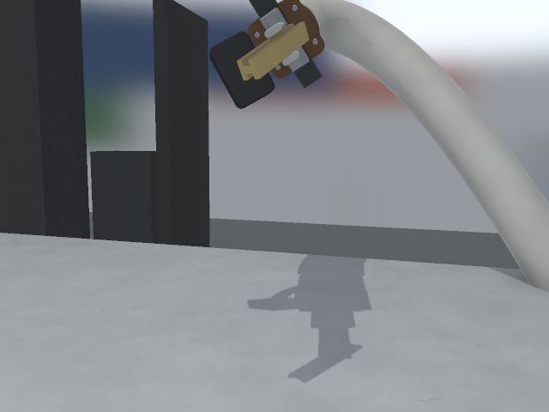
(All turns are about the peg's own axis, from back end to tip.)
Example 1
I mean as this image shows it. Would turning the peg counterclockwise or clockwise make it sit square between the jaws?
counterclockwise

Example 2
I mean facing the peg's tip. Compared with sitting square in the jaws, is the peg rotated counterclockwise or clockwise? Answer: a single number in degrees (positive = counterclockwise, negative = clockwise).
-20

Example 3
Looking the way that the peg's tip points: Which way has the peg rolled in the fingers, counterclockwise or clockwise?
counterclockwise
